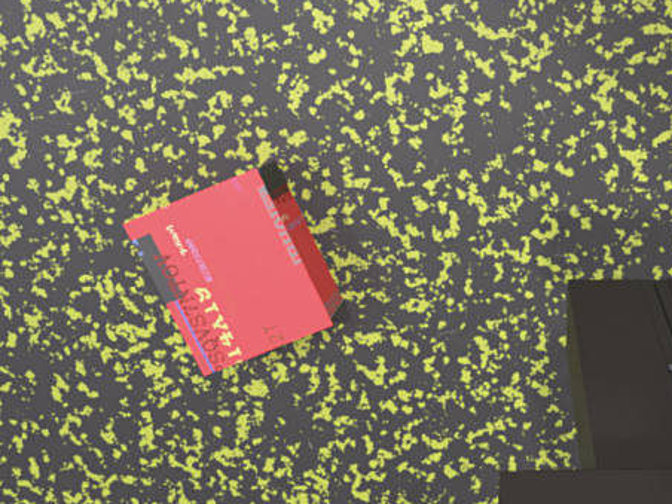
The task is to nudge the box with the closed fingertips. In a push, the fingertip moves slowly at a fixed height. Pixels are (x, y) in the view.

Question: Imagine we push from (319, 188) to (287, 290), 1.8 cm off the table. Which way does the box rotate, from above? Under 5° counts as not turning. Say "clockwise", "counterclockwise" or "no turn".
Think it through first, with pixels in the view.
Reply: In the view, it goes mostly down.
The center of mass is at (240, 267). Projected to the push's height, it's at (234, 271).
The push's line passes right of the center of mass.
Pushing down, right of the center of mass, turns it clockwise.
Answer: clockwise
